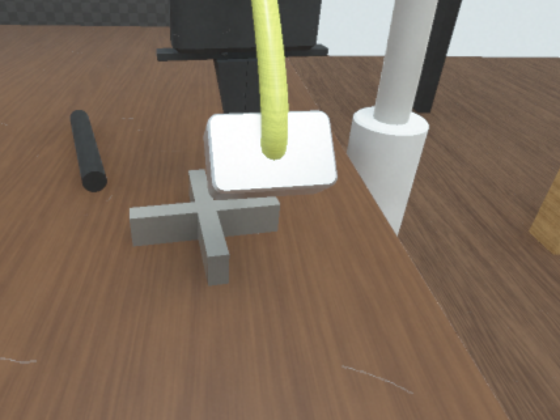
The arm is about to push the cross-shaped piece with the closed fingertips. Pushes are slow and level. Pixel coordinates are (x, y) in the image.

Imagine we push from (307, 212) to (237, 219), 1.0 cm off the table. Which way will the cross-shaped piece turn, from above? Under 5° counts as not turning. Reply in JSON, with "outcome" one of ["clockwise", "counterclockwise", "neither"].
{"outcome": "neither"}
